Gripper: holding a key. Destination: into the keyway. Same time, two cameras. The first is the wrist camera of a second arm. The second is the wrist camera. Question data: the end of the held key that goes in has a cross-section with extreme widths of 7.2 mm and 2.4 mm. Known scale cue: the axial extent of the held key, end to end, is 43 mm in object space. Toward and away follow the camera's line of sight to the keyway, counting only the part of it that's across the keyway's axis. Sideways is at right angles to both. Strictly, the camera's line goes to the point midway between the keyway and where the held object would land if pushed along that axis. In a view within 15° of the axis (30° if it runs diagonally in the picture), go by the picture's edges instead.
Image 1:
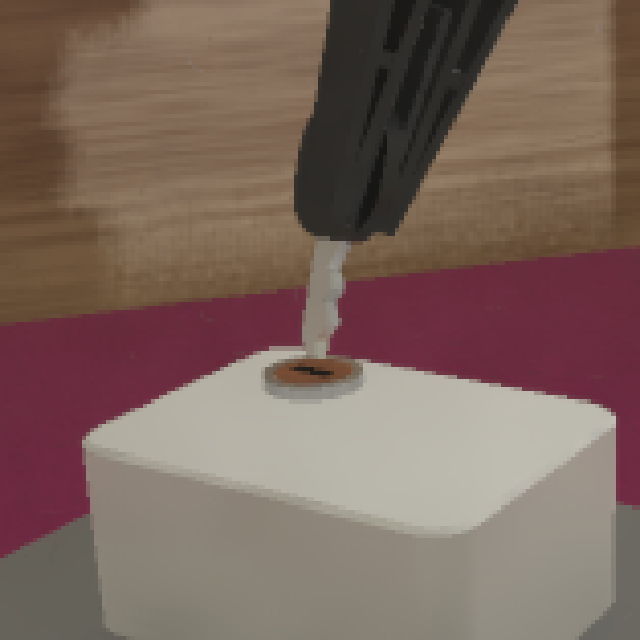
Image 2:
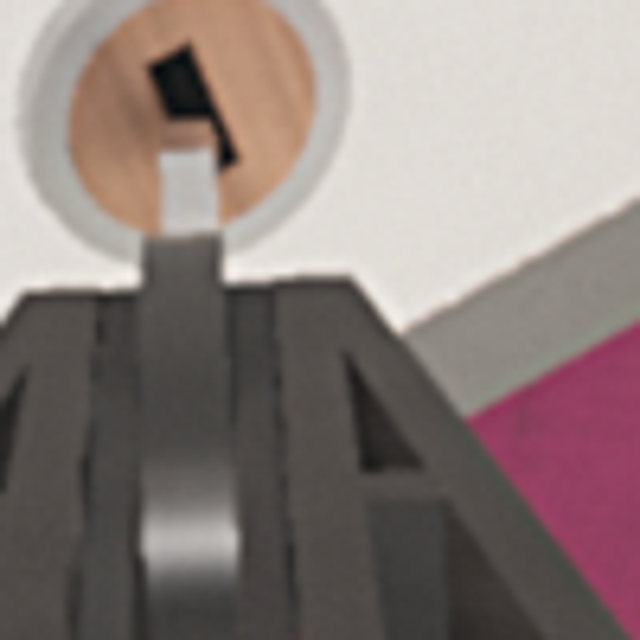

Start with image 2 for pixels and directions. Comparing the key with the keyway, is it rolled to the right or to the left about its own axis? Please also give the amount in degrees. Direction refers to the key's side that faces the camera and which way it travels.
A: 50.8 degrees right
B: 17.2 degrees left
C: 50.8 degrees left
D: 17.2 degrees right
D
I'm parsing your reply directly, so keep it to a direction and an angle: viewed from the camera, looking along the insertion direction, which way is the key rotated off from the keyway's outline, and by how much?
clockwise 17.2°
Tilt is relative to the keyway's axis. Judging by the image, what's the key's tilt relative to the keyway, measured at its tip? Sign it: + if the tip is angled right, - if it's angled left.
20.2°
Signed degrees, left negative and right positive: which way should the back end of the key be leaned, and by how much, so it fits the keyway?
+20.2°
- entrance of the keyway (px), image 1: (312, 371)
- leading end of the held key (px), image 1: (316, 357)
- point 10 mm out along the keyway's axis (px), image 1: (309, 314)
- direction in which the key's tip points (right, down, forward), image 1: [-0.16, 0.98, 0.10]
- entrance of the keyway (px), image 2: (193, 113)
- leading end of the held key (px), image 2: (188, 140)
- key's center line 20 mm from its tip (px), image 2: (194, 383)
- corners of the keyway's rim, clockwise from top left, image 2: (142, 64), (190, 39), (242, 161), (195, 186)
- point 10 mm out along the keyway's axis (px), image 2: (268, 194)
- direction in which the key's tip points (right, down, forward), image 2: [-0.03, -0.54, 0.84]
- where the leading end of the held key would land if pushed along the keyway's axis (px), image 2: (173, 123)
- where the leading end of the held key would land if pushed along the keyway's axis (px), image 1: (316, 369)
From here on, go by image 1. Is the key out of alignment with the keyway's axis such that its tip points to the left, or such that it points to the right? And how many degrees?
12.6 degrees left
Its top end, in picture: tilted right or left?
right
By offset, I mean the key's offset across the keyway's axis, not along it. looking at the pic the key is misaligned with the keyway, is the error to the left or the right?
to the right
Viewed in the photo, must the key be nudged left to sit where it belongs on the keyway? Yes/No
Yes
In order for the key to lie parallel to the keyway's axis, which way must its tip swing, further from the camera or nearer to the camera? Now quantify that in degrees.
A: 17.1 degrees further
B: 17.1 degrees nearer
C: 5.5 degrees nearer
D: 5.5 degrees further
A
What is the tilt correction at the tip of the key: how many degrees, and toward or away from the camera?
17.1° away from the camera
